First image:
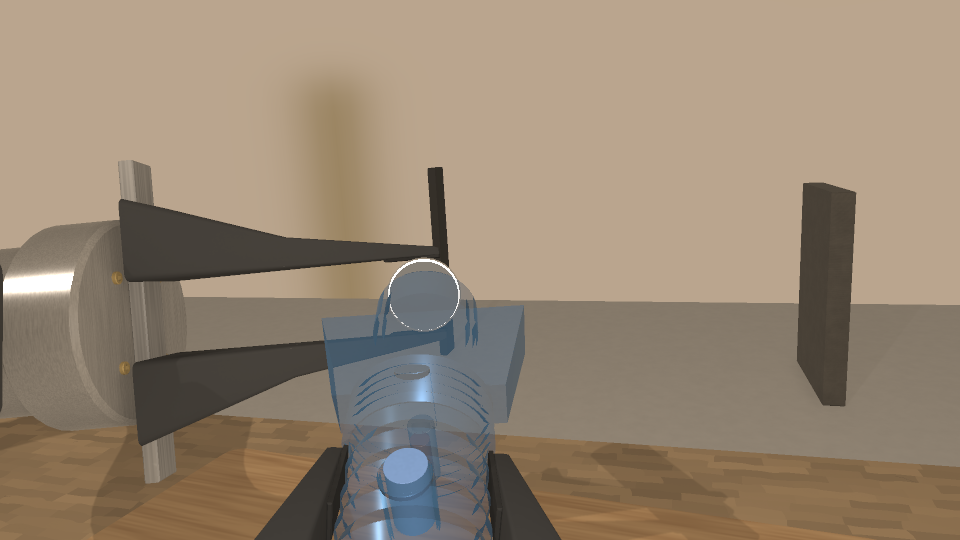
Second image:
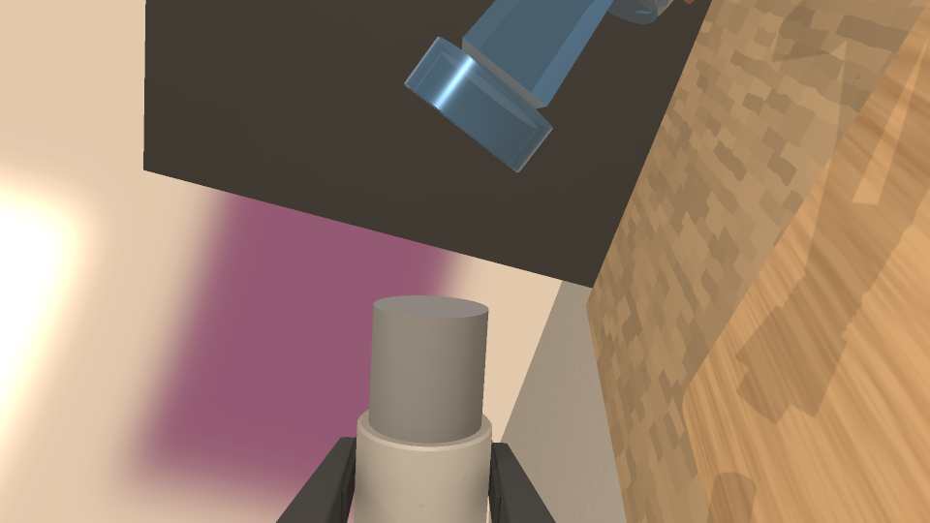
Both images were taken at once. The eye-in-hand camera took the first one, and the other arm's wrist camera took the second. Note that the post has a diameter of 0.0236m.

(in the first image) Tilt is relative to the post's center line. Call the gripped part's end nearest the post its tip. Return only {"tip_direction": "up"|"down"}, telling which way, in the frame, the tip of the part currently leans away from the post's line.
{"tip_direction": "up"}

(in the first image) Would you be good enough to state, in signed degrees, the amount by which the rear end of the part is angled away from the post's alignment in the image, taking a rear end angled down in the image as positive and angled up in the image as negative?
+34°

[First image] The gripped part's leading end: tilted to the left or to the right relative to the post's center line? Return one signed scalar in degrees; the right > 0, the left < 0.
2

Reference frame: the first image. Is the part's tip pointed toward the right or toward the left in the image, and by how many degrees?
Toward the right, 2°

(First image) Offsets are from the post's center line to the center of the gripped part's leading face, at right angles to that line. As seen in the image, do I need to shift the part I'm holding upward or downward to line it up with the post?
upward
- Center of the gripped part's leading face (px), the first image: [427, 312]
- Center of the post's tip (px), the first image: [424, 295]
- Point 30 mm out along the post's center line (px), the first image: [424, 297]
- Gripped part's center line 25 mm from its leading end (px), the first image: [423, 370]
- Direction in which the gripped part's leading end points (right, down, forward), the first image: [-0.03, -0.54, 0.84]
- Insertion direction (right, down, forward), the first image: [-0.09, 0.02, 1.00]
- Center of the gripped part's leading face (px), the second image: [461, 129]
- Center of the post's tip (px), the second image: [431, 305]
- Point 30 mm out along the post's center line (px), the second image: [438, 157]
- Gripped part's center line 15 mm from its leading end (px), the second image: [508, 67]
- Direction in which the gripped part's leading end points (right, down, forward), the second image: [-0.61, 0.78, 0.16]
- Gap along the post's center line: 35.8 mm
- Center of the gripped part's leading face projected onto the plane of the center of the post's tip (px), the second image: [451, 306]
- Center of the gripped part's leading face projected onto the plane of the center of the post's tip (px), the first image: [426, 307]

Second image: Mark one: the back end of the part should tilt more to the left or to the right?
left
